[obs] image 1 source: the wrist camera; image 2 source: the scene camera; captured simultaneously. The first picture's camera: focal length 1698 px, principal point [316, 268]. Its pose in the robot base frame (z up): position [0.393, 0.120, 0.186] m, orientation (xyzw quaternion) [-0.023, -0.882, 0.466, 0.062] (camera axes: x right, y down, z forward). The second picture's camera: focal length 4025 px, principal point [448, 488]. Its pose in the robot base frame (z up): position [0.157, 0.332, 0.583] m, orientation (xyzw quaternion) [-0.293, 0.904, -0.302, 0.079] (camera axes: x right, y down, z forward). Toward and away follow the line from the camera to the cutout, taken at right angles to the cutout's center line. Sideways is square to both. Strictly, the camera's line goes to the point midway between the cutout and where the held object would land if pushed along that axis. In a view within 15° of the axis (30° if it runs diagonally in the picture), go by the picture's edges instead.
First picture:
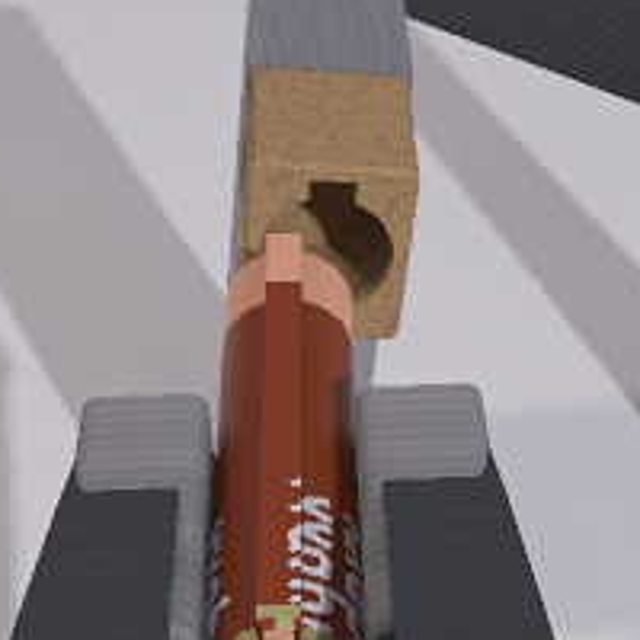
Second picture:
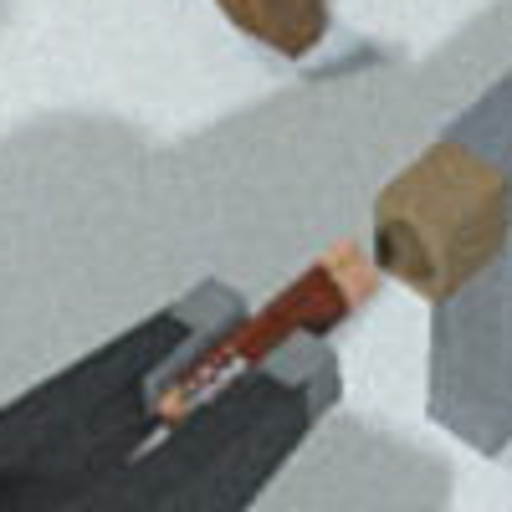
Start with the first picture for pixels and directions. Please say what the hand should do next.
Roll the held insert 7.1° clockwise, as seen from its tail end. Move the held insert 3.0 mm to the right and 1.4 mm away from the viewer. Then slide it straight in.
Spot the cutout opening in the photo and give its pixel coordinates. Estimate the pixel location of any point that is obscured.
[326, 255]
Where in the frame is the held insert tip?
[288, 299]
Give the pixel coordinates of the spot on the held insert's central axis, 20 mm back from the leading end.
[286, 472]
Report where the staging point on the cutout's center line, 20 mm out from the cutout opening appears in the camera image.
[332, 411]
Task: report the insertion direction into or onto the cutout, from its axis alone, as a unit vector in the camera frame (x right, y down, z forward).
[-0.02, -0.56, 0.83]
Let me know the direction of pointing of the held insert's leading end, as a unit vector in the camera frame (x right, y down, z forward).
[-0.01, -0.56, 0.83]
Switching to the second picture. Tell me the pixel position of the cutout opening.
[406, 252]
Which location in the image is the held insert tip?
[356, 268]
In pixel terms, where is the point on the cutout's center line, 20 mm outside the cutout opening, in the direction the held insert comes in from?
[320, 329]
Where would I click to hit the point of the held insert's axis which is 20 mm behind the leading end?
[267, 345]
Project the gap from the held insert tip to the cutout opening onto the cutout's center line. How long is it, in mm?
8.1 mm
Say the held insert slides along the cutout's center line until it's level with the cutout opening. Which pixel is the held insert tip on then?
[390, 237]
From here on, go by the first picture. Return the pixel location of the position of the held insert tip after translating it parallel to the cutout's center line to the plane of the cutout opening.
[288, 242]
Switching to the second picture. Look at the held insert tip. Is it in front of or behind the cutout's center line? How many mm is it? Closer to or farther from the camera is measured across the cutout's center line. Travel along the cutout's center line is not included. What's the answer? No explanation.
0.5 mm behind
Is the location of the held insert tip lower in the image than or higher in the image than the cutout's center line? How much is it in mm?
3.3 mm higher
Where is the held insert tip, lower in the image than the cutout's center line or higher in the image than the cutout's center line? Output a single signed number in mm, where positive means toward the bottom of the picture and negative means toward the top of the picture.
-3.3
